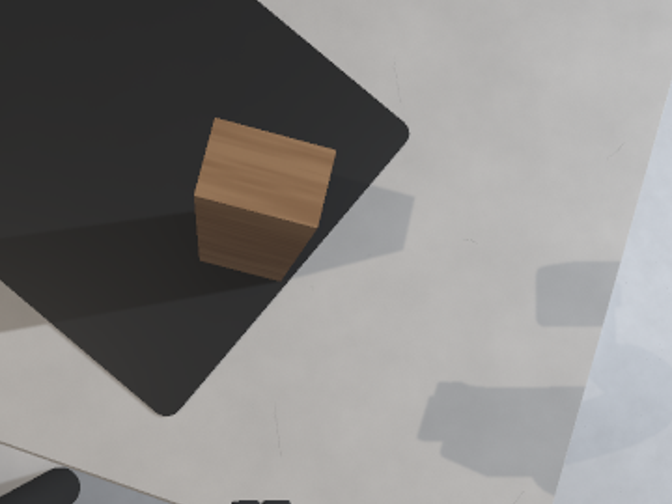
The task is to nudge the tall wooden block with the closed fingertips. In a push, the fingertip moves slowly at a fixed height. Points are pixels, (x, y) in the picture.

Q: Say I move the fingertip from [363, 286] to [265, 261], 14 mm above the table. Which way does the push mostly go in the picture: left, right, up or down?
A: left

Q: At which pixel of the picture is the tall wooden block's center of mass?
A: [254, 216]

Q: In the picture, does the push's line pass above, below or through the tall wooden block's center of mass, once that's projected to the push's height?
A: Below it

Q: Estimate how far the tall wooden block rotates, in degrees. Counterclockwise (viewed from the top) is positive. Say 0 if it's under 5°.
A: -30
